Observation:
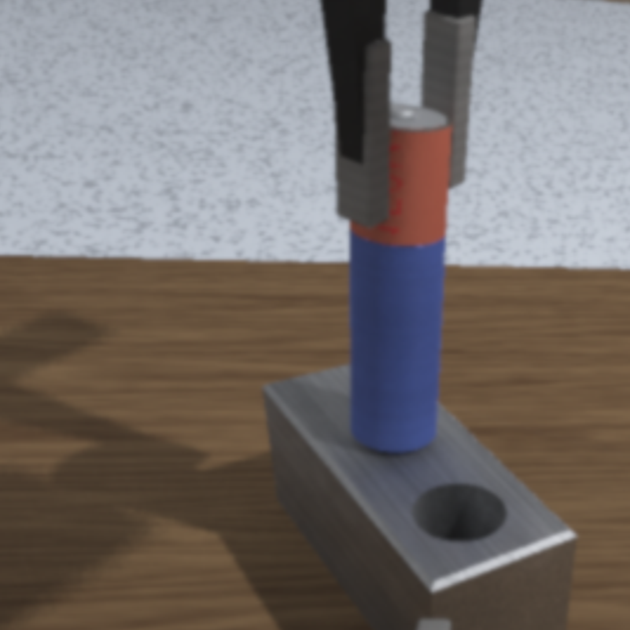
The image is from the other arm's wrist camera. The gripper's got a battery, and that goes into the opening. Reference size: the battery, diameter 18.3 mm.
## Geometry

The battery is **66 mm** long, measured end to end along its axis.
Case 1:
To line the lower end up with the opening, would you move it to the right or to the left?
Right

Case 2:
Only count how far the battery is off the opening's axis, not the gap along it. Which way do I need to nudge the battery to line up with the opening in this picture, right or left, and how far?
Right, 13.3 mm

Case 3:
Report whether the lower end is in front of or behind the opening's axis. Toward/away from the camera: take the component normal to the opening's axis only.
Behind

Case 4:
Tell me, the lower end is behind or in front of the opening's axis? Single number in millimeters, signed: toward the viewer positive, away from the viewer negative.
-27.4

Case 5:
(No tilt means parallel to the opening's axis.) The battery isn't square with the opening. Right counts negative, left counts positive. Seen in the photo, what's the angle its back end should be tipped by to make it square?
3°

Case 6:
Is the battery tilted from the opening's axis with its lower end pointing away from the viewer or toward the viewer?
Toward

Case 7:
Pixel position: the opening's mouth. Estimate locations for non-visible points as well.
(459,511)

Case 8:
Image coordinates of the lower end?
(393,430)

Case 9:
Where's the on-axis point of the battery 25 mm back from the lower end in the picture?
(396,323)

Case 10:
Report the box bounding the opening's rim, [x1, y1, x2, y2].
[412, 483, 506, 541]

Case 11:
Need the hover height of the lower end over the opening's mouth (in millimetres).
0.7

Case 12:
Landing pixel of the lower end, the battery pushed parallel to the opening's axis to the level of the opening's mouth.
(394,433)

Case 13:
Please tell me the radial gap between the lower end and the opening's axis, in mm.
30.5
